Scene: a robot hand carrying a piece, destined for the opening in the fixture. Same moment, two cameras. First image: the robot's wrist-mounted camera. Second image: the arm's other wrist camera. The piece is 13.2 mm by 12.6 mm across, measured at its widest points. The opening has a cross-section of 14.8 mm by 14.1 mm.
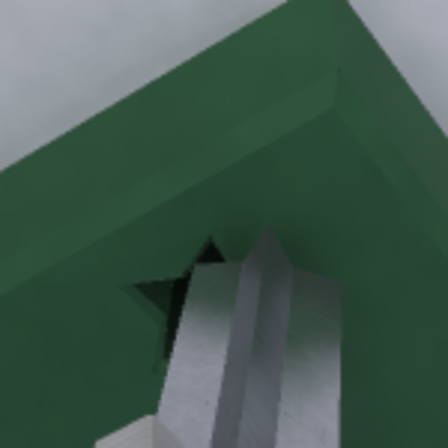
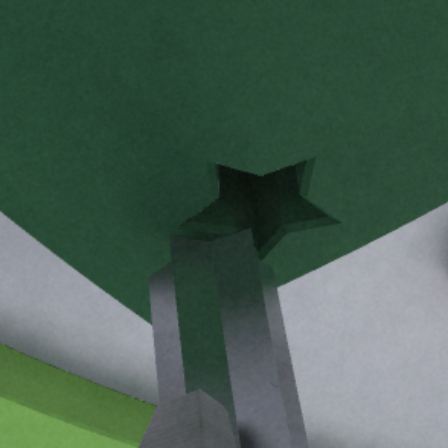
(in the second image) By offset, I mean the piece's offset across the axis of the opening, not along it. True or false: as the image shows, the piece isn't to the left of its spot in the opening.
False
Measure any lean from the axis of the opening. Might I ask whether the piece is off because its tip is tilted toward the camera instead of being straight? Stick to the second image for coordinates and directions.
Yes
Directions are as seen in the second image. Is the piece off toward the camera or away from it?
away
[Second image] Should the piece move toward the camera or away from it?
toward
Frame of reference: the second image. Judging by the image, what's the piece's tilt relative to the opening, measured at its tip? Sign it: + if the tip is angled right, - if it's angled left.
-4°
